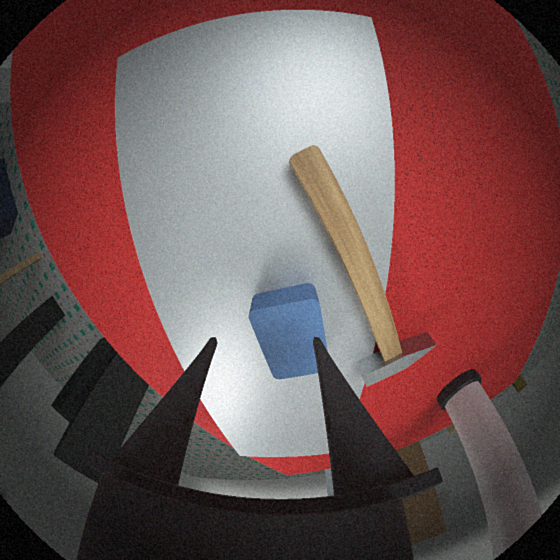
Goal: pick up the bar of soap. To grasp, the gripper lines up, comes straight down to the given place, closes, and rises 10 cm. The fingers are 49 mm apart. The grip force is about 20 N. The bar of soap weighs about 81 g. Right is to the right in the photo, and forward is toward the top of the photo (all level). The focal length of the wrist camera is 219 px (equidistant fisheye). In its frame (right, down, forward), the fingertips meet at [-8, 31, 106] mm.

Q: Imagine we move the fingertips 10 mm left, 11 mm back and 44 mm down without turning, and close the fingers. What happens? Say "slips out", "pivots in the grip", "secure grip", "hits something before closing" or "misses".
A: misses
